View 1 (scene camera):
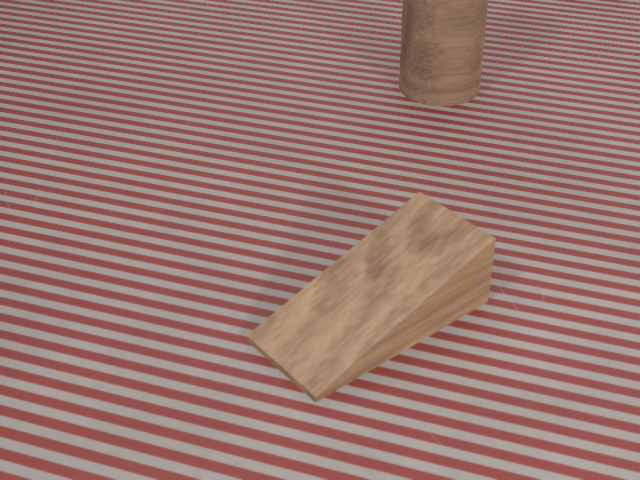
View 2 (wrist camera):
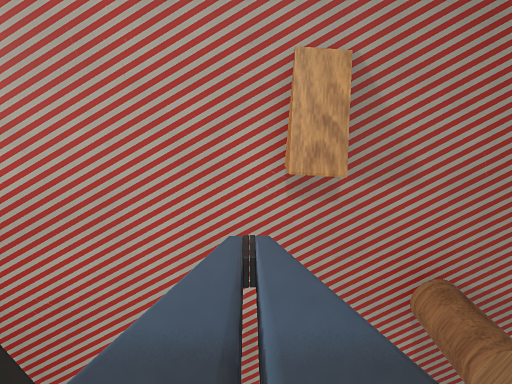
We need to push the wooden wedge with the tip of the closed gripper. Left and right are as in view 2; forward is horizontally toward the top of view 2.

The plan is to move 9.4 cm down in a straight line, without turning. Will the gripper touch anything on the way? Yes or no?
No
